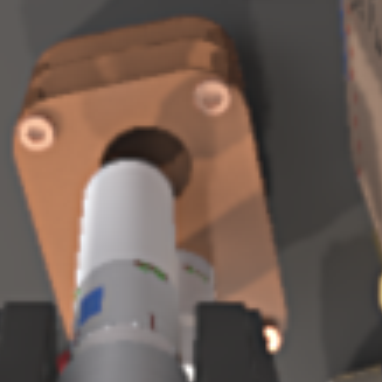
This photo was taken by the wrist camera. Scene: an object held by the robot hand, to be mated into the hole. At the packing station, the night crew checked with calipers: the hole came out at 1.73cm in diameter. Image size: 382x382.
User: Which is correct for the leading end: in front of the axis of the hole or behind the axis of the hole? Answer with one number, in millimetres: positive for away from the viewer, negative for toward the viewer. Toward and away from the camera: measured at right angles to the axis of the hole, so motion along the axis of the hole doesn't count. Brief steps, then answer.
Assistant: Leading end at (129, 198), hole at (146, 168)
Gap along the axis ≈ 11.9 mm
Pushed straight in, it lands at (130, 170)
Its miss has a component of 2.5 px away from the viewer
Scale that way ≈ 4.91 px/mm
Offset = 2.5 / 4.91 = 0.5 mm
Final answer: 0.5
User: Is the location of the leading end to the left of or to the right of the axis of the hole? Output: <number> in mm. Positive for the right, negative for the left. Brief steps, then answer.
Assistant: Leading end at (129, 198), hole at (146, 168)
Gap along the axis ≈ 11.9 mm
Pushed straight in, it lands at (130, 170)
Its miss has a component of 15.0 px to the left
Scale that way ≈ 5.4 px/mm
Offset = 15.0 / 5.4 = 2.8 mm
Final answer: -2.8
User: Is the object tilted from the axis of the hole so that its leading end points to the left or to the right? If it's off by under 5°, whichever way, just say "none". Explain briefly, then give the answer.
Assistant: Leading end at (129, 198)
50 mm back along its center line: (125, 358)
If it were straight, that would be at (118, 357)
The difference has a component of 6.6 px to the right
At about 7.22 px/mm, that's 6.6 / 7.22 = 0.9 mm
Its tail end leans asin(0.9 / 50) = 1° that way, so its leading end points to the left
Final answer: none
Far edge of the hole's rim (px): (143, 210)
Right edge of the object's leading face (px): (168, 200)
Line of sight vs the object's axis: 26°
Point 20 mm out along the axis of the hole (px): (144, 217)
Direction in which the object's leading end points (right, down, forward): [-0.01, -0.46, 0.89]
